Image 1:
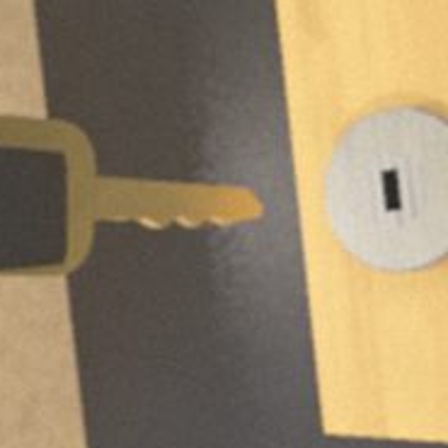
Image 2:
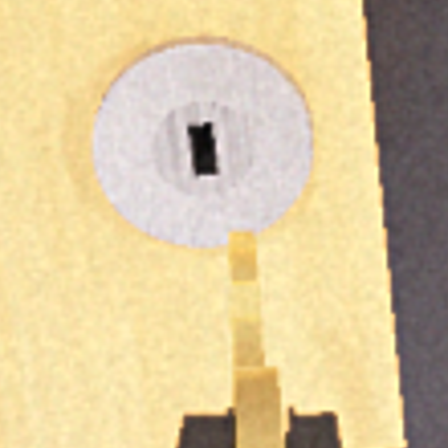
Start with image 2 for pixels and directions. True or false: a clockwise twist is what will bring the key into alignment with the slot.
False
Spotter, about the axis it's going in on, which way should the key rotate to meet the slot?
Counterclockwise
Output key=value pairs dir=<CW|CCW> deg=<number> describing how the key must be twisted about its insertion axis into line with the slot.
dir=CCW deg=7
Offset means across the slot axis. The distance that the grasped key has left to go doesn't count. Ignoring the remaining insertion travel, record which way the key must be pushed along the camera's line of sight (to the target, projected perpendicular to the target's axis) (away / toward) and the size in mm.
Away, 2.8 mm
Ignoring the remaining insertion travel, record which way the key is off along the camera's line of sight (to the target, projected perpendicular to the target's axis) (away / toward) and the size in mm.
Toward, 2.8 mm
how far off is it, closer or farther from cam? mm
closer, 2.8 mm
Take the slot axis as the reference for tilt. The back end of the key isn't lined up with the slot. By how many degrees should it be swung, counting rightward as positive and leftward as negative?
-3°
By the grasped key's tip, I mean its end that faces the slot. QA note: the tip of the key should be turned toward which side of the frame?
Right
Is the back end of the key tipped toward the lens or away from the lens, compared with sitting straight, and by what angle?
Away from the lens, 4°
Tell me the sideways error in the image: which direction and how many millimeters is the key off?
Right, 5.0 mm
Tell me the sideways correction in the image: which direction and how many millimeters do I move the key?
Left, 5.0 mm
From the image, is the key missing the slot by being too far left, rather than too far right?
No
